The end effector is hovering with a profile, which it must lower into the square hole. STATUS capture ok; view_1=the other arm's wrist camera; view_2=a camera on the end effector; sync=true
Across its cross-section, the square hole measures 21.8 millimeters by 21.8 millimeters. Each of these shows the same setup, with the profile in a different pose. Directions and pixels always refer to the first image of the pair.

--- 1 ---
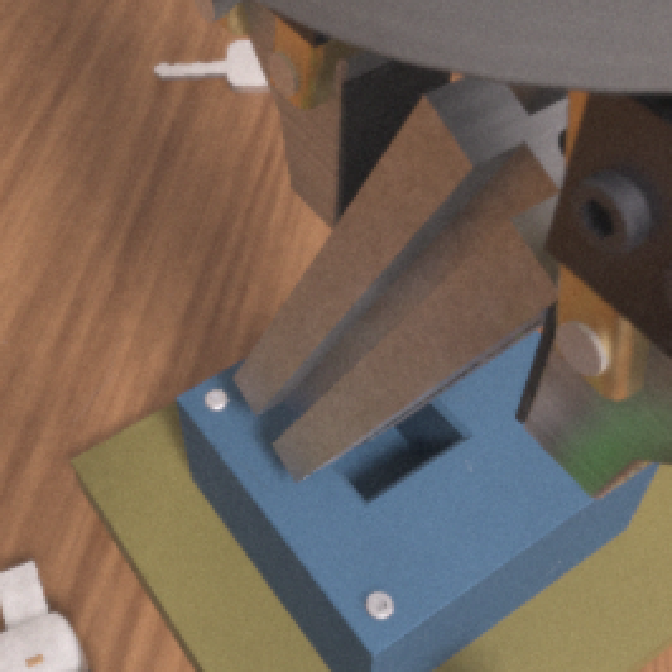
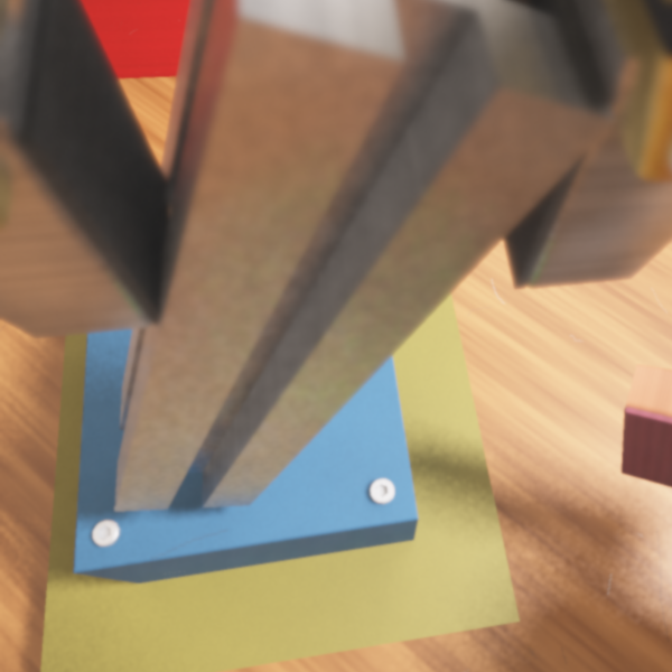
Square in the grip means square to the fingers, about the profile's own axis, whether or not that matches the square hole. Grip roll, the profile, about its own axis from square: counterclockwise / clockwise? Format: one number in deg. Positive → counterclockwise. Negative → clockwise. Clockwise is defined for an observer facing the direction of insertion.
0

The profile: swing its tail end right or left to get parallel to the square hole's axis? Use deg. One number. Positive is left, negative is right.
+16
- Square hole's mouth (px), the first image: (376, 421)
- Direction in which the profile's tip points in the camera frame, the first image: [-0.17, 0.34, 0.93]
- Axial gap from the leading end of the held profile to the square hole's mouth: 1.1 cm

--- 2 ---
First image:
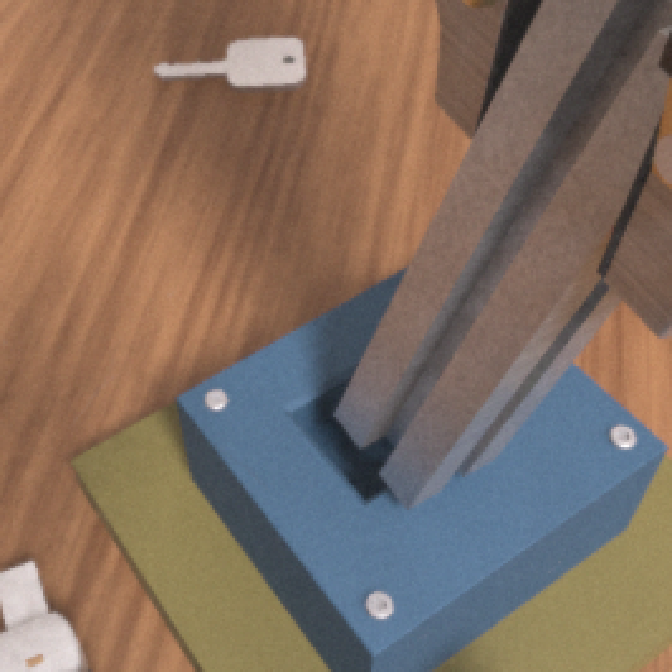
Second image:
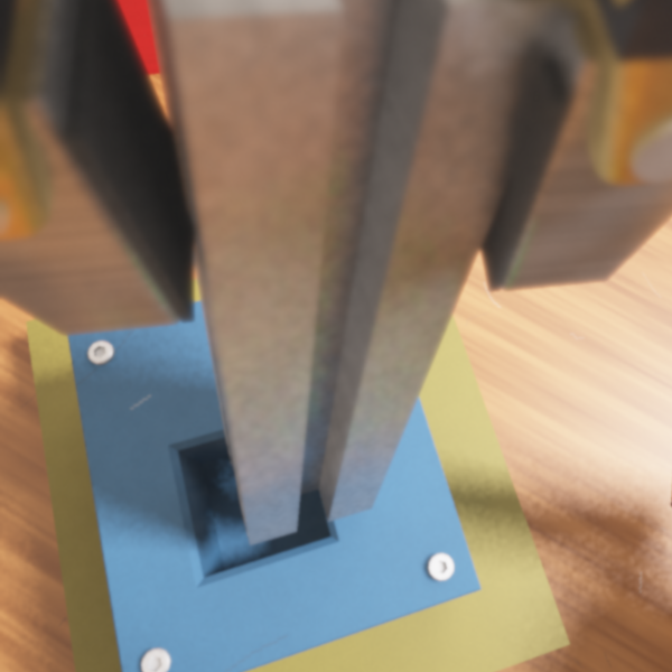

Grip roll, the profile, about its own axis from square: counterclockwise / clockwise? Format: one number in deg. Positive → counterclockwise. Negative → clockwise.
+12

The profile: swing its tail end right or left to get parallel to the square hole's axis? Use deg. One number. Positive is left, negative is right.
+14
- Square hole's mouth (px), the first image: (376, 421)
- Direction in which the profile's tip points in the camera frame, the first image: [-0.18, 0.61, 0.77]
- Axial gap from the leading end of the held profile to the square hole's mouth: 0.5 cm

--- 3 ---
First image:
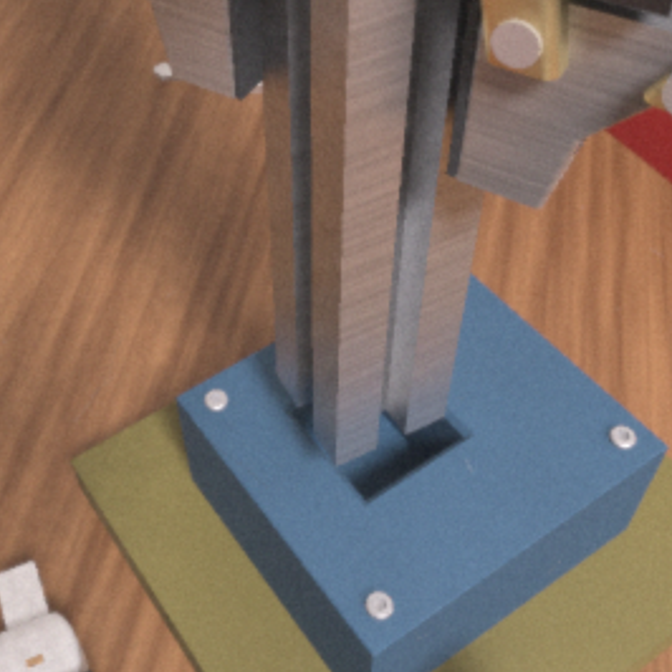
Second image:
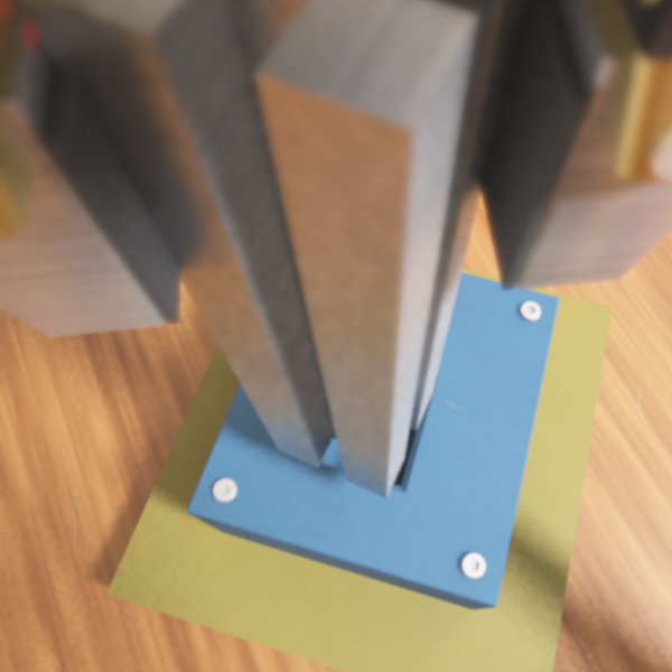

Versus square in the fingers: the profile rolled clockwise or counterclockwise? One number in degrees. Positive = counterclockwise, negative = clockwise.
-31

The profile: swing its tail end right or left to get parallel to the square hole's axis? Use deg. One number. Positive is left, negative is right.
0
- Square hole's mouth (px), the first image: (376, 421)
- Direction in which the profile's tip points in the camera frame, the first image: [0.07, 0.64, 0.76]
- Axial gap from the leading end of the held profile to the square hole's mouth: 1.3 cm
